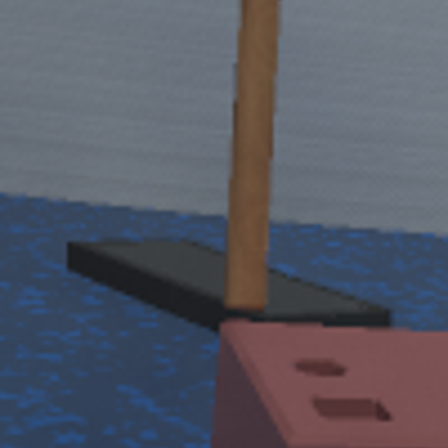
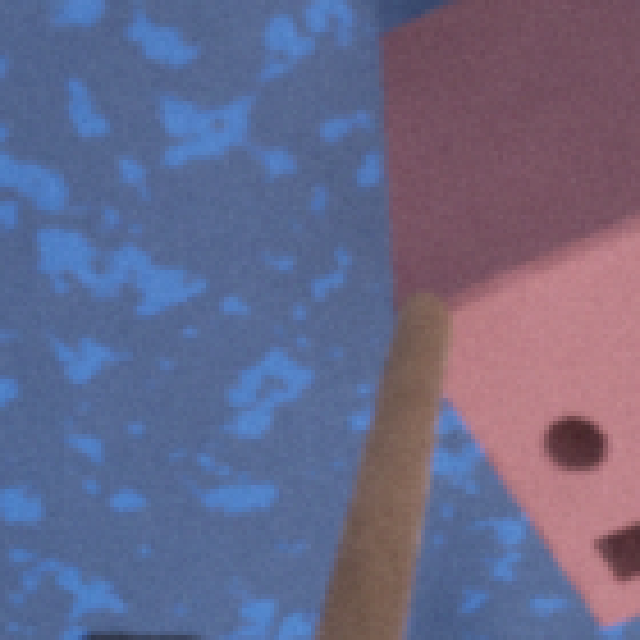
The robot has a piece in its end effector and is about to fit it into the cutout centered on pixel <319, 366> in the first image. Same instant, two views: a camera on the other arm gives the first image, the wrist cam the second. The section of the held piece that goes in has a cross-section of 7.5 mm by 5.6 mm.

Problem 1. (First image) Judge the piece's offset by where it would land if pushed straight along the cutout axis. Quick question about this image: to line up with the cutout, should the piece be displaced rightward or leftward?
It should be displaced rightward.
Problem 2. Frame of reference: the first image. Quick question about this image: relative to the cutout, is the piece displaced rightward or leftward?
It's displaced leftward.
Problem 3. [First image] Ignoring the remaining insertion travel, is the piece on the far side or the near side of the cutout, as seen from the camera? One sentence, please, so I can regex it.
It is on the far side.
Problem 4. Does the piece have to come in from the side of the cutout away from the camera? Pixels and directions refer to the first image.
Yes
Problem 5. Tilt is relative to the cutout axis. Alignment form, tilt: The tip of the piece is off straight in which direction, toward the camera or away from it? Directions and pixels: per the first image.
The tip is off straight by 16° toward the camera.
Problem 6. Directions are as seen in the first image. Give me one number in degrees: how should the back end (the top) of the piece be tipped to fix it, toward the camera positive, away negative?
+16°
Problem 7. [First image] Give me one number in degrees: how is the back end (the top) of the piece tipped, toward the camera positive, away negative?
-16°
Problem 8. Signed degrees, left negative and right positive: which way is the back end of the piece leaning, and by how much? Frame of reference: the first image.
-3°
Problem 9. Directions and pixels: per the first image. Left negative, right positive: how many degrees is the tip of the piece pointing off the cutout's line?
3°
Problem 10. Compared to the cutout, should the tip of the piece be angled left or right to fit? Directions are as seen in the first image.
Left.
